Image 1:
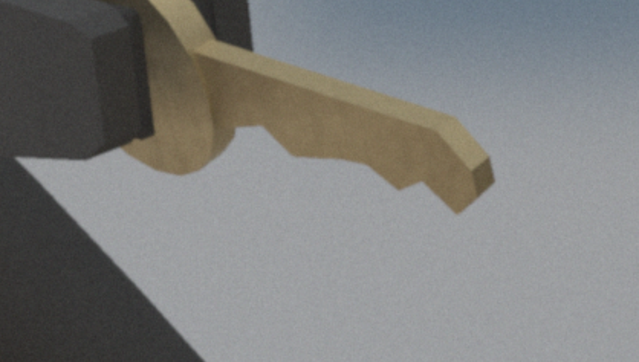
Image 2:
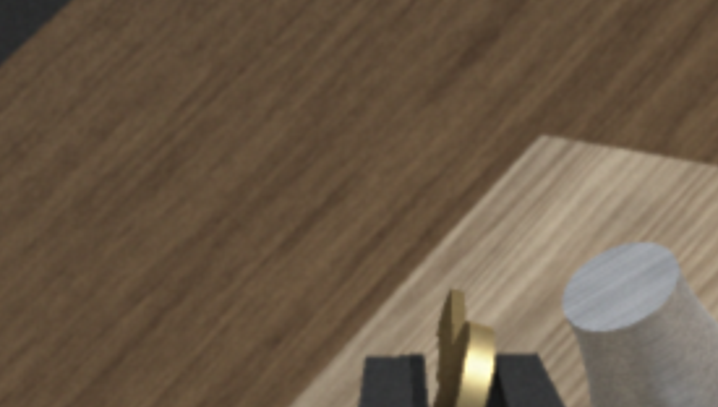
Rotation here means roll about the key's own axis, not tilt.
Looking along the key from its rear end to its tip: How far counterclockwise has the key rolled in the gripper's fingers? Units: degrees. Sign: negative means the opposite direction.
-17
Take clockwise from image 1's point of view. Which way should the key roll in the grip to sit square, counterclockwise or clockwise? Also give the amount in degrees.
Clockwise, 17°
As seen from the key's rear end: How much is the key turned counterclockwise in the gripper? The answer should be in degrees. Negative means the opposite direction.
-17
